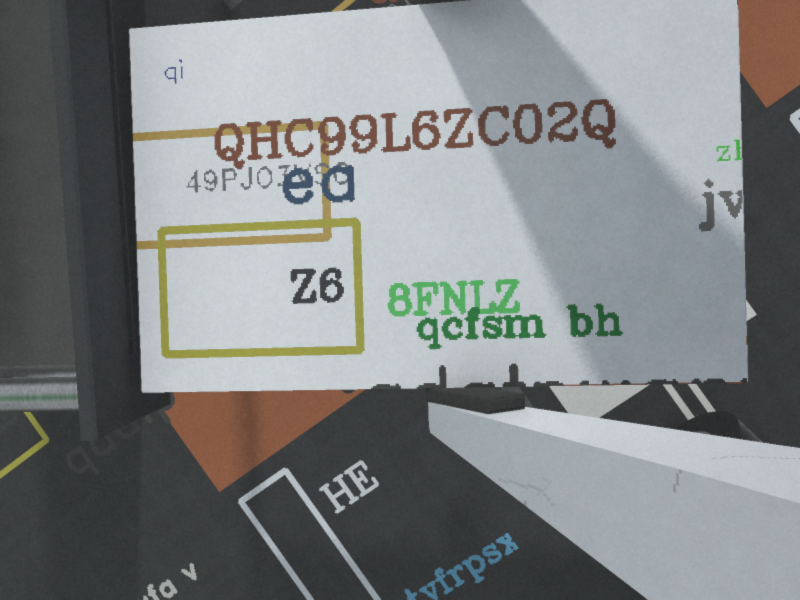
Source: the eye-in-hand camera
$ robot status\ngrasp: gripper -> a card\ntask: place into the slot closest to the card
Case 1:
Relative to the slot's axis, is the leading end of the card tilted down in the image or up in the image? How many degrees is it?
0.0°
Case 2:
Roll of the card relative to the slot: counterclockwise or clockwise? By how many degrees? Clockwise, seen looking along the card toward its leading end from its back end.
clockwise, 3.6°
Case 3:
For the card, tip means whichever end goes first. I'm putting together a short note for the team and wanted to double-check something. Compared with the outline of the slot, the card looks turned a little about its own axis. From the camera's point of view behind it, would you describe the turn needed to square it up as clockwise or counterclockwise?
Counterclockwise
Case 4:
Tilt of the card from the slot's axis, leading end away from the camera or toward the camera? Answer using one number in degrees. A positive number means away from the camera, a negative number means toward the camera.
0.1
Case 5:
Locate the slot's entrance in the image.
[119, 171]
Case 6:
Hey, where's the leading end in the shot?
[136, 211]
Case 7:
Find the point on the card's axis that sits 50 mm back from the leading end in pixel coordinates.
[472, 194]
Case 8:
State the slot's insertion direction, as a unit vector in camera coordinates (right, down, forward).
[-0.99, 0.03, 0.12]
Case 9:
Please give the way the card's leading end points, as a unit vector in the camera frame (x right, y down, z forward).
[-0.99, 0.03, 0.12]
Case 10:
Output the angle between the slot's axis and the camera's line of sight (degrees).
61.0°
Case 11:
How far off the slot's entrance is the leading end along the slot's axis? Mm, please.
2.0 mm
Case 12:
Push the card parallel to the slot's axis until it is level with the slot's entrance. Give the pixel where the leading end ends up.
[123, 212]
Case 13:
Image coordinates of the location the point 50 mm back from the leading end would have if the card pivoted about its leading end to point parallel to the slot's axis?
[472, 194]
